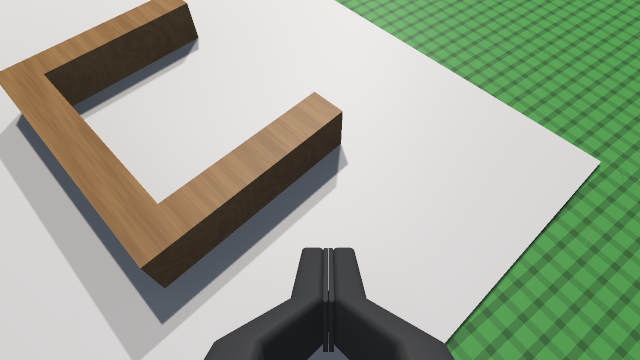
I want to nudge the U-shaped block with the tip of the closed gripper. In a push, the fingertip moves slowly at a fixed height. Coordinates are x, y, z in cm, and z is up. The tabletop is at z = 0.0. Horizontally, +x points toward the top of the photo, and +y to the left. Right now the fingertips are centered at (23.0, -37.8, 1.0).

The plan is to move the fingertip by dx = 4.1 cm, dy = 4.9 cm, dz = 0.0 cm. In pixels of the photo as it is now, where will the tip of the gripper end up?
(221, 185)

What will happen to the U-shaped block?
It slides along with almost no turn.

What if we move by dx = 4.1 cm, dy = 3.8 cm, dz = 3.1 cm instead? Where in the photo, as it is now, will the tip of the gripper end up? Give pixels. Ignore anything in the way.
(229, 142)

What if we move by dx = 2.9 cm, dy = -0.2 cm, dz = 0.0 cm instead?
(332, 207)

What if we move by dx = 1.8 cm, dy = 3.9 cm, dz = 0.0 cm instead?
(237, 229)
